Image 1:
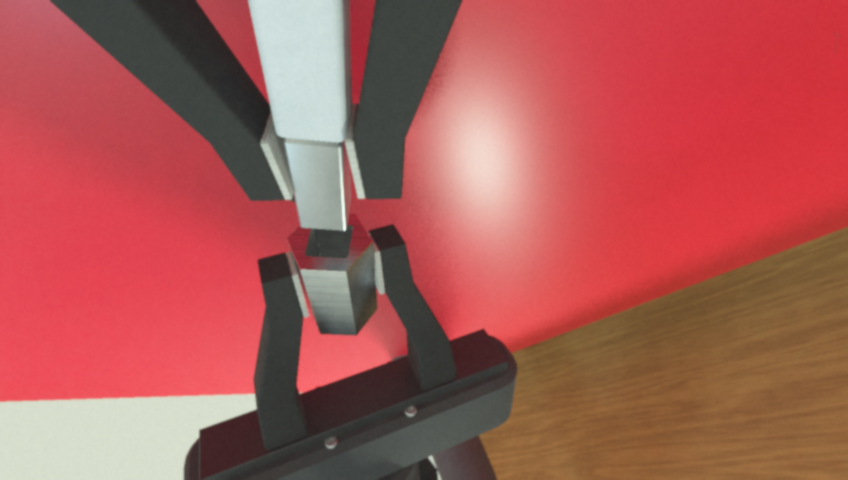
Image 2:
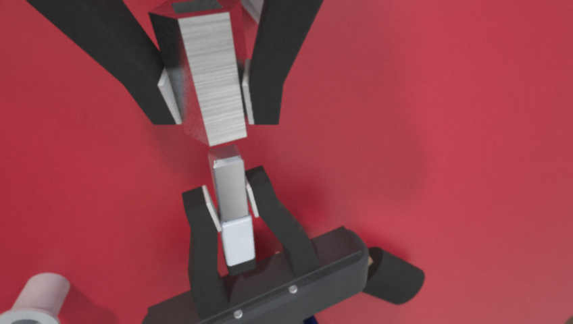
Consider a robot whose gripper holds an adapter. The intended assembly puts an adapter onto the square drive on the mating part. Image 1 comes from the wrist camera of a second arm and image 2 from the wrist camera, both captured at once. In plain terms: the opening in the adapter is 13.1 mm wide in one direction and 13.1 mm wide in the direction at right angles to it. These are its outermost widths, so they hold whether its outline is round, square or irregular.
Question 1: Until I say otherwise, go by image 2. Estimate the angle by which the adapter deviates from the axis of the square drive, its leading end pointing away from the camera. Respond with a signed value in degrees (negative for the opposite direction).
3.8
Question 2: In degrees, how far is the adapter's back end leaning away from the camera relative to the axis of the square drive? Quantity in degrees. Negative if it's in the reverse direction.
-3.8
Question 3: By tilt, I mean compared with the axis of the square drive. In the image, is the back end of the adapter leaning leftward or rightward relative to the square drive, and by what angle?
Leftward, 3.3°
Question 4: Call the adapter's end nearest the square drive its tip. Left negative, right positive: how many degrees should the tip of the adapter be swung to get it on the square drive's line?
-3.3°
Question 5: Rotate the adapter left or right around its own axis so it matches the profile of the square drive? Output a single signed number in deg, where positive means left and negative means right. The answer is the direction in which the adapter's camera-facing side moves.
1.4
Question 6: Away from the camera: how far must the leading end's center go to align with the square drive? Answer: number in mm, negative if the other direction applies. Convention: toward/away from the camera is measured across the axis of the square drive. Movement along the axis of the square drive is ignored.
0
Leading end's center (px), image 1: [329, 240]
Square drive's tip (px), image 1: [326, 215]
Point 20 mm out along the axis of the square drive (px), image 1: [331, 253]
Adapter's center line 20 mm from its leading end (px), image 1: [336, 276]
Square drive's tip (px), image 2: [224, 152]
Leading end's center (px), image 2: [221, 125]
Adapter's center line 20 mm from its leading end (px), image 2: [210, 76]
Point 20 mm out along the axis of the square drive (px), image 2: [218, 107]
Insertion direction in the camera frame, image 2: [-0.01, 0.80, 0.60]
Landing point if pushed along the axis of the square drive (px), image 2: [224, 152]
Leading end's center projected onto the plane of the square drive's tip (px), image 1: [326, 215]
